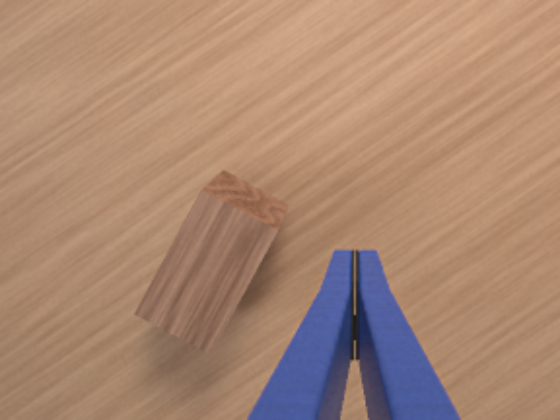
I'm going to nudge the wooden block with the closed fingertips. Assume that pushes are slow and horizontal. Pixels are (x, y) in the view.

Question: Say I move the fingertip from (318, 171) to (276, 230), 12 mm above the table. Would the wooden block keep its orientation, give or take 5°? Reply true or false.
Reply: false

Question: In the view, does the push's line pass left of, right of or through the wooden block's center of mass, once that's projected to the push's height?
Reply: Right of it

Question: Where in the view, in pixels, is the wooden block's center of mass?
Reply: (217, 255)

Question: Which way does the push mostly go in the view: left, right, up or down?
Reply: down
